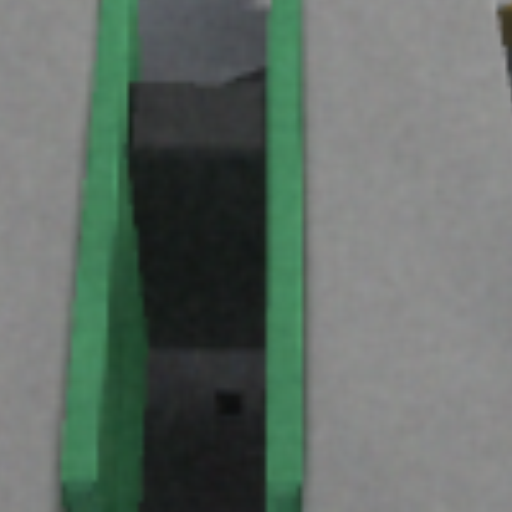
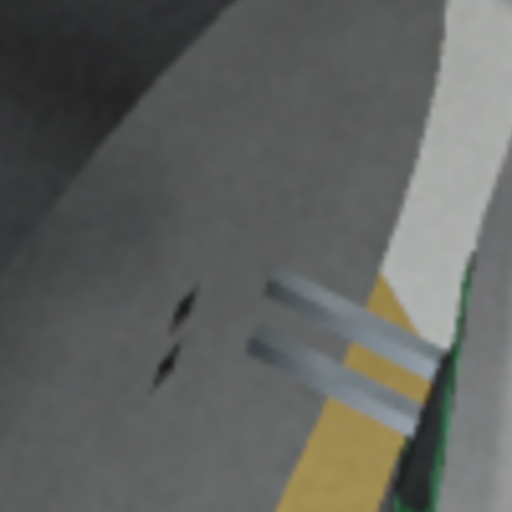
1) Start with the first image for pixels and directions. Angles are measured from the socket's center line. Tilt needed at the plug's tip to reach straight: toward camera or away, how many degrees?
Away, 2°
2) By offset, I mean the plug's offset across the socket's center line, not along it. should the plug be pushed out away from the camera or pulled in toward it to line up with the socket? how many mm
pulled in toward the camera, 1.1 mm
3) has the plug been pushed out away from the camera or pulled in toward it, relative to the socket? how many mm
pushed out away from the camera, 1.1 mm
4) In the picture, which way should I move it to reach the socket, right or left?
right
